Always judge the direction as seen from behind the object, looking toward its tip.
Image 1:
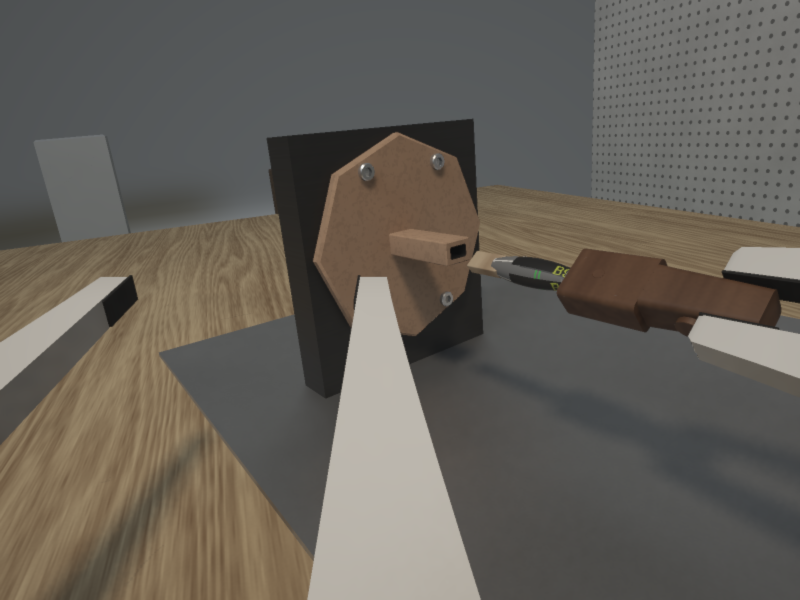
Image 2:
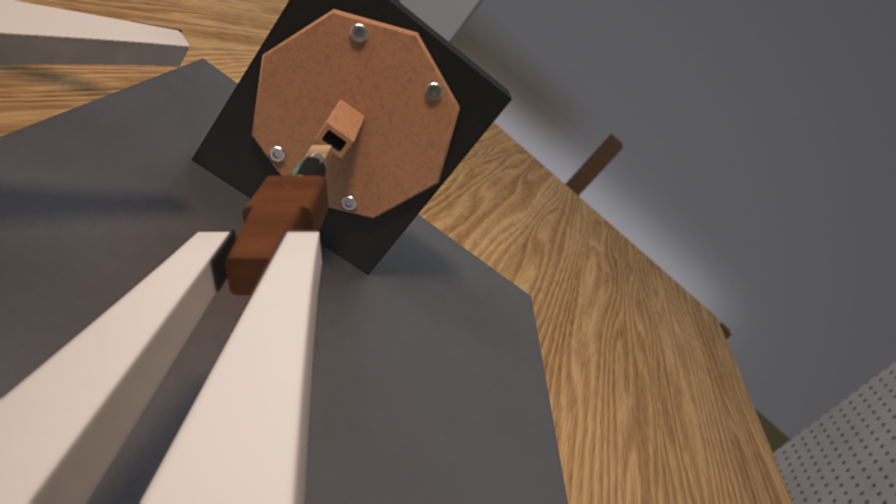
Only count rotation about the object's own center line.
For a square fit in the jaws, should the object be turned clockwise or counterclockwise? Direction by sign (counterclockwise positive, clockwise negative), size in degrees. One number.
0
